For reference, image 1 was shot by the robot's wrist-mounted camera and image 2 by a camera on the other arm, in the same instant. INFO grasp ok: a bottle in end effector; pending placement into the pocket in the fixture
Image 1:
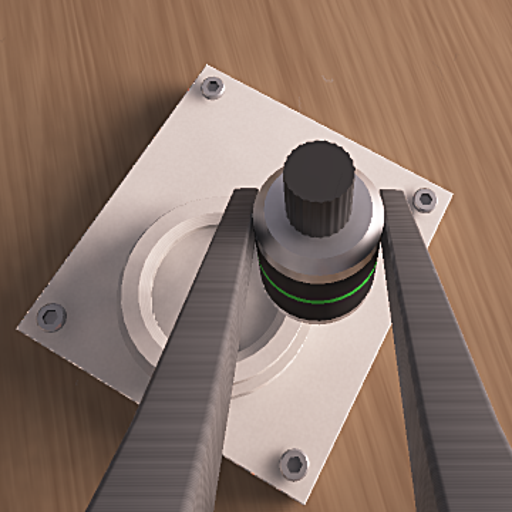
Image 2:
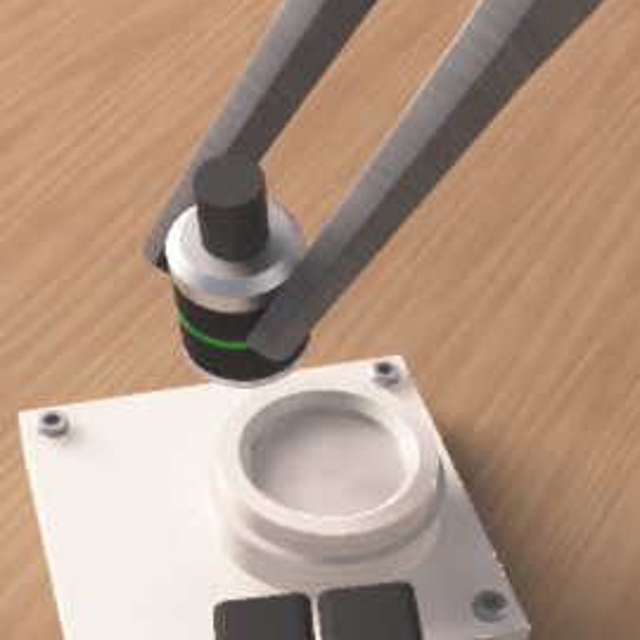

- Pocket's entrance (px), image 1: (216,286)
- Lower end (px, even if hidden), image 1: (317,272)
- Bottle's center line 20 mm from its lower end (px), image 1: (318,226)
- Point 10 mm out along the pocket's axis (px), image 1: (213,275)
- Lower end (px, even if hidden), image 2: (247,345)
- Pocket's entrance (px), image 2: (329,451)
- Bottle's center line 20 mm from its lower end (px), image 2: (238,266)
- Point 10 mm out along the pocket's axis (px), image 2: (332,409)
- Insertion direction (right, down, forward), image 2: [-0.07, 0.65, 0.76]
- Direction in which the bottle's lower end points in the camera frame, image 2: [0.01, 0.51, 0.86]
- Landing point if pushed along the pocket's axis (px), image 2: (247,392)
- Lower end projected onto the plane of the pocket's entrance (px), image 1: (314,284)
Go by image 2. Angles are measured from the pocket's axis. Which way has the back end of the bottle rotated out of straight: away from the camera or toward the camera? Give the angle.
Toward the camera, 10°
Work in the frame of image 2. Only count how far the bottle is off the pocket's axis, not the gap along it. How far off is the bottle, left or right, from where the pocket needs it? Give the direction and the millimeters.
15.0 mm left
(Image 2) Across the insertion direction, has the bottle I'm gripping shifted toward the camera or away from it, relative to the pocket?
It has shifted away from the camera.
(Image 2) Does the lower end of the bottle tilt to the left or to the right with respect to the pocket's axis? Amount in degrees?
5° right
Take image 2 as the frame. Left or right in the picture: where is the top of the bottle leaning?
Left
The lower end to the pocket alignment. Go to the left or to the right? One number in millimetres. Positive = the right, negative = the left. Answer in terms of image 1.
-20.4
